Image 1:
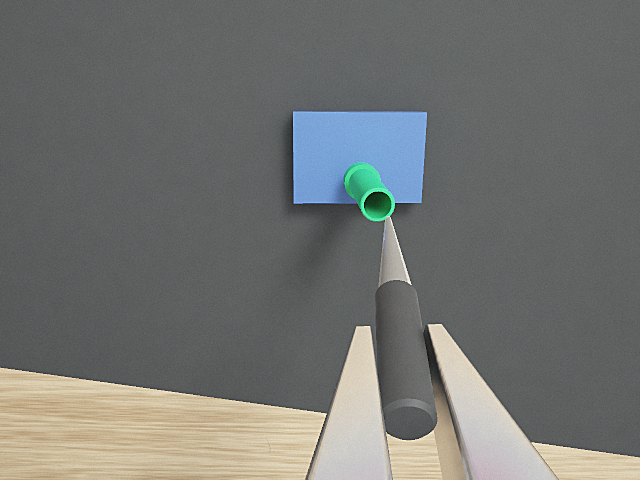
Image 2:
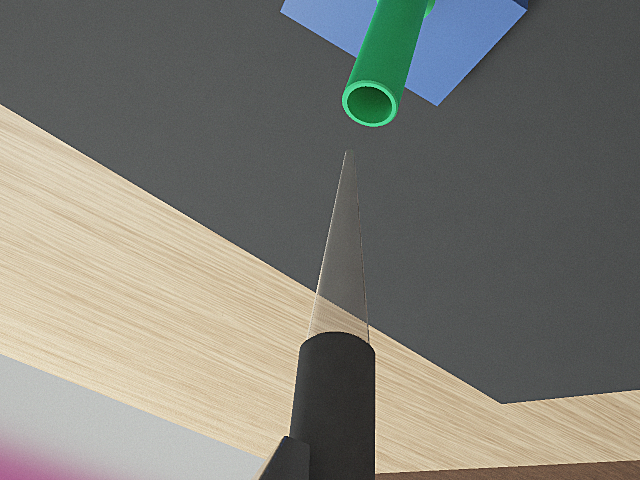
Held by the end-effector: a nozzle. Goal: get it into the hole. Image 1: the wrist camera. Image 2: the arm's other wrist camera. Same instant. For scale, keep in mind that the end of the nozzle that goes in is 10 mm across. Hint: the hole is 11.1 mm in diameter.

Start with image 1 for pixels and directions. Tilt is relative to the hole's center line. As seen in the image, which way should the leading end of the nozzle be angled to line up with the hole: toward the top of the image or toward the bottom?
bottom
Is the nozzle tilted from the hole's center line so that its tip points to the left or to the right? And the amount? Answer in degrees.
right, 6 degrees
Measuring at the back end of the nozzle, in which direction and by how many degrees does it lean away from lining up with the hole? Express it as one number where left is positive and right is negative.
+6°
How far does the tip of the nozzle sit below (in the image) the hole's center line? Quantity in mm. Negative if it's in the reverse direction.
0.9
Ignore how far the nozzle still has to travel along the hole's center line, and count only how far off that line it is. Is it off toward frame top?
No
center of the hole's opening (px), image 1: (377, 205)
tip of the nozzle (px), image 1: (387, 218)
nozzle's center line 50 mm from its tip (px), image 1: (395, 297)
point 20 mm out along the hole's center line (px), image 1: (386, 217)
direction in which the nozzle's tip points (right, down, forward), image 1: [0.07, -0.48, 0.88]
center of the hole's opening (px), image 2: (369, 105)
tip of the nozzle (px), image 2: (349, 152)
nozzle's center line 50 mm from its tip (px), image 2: (337, 354)
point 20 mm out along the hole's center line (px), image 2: (349, 164)
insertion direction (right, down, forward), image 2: [0.27, -0.79, 0.55]
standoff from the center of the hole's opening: 17.8 mm
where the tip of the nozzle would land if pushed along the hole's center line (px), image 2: (367, 100)
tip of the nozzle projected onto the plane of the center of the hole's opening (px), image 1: (380, 207)
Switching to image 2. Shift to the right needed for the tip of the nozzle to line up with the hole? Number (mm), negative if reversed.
0.8
